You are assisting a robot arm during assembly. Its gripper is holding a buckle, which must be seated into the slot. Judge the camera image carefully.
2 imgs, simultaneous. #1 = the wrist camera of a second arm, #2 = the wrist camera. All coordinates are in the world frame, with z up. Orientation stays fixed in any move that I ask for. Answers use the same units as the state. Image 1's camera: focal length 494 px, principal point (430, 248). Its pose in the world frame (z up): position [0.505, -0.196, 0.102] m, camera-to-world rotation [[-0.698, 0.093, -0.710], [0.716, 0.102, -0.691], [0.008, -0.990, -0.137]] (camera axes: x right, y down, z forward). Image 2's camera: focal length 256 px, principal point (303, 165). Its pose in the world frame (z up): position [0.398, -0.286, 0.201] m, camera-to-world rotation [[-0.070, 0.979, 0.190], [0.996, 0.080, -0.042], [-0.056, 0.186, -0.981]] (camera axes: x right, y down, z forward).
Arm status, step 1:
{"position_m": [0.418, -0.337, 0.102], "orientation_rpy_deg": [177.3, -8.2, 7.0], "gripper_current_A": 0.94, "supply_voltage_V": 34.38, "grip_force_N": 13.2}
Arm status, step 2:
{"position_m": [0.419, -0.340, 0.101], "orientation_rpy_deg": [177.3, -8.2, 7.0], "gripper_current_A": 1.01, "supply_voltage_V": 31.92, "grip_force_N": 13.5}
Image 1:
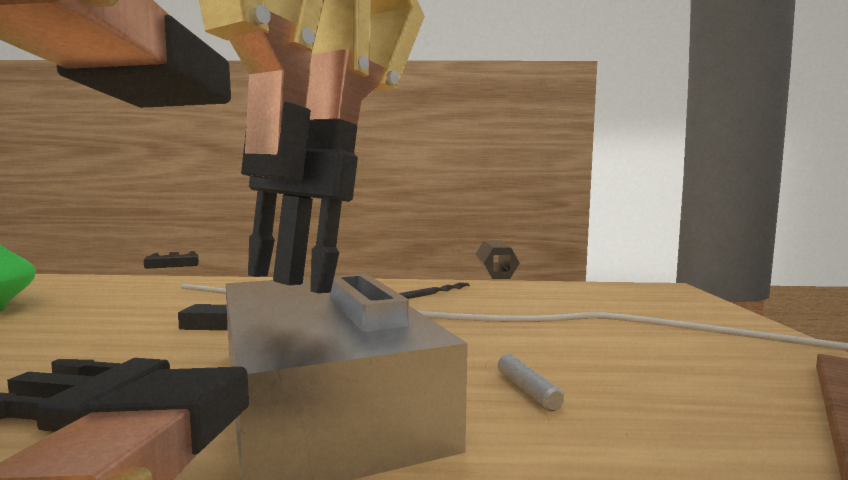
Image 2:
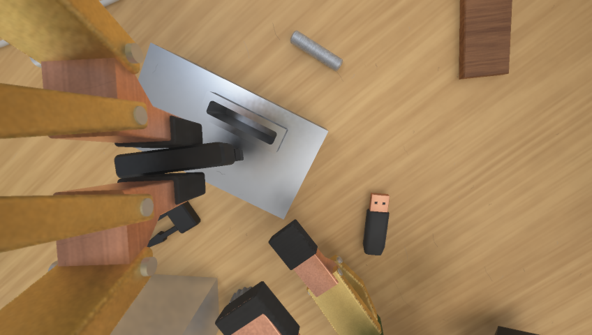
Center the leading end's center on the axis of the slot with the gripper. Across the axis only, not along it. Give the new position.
[0.399, -0.325, 0.101]

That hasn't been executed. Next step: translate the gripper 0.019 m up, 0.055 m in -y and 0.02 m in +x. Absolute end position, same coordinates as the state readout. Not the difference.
[0.439, -0.395, 0.120]

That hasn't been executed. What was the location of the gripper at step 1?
[0.418, -0.337, 0.102]
